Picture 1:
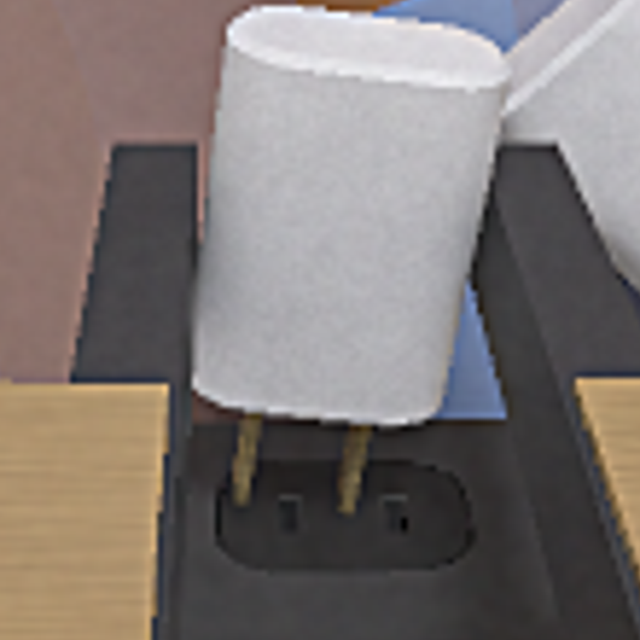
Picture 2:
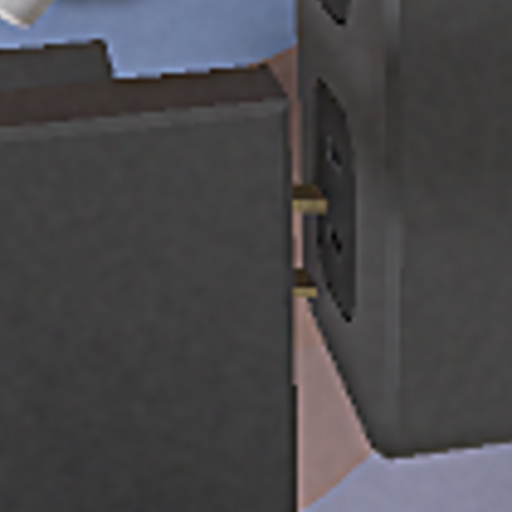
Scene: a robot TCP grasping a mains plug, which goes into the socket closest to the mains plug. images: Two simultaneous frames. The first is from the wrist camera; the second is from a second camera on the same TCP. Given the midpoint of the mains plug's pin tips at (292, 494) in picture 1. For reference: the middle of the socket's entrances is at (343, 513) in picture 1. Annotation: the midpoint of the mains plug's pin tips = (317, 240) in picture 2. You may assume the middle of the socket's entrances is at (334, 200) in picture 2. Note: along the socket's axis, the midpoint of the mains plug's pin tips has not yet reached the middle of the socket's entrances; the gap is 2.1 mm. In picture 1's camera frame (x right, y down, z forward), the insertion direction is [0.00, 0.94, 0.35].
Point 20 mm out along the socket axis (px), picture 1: (347, 368)
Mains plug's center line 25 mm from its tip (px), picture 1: (324, 318)
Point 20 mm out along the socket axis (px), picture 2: (186, 215)
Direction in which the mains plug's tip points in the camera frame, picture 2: [1.00, 0.00, 0.06]
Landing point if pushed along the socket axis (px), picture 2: (332, 238)
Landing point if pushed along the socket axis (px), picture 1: (292, 509)
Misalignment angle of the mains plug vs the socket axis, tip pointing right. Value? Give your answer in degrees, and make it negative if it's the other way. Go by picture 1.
-7.6
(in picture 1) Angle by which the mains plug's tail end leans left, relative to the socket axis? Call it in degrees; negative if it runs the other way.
-7.6
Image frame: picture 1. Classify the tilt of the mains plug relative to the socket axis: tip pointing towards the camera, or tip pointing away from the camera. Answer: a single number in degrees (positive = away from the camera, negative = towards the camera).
3.2
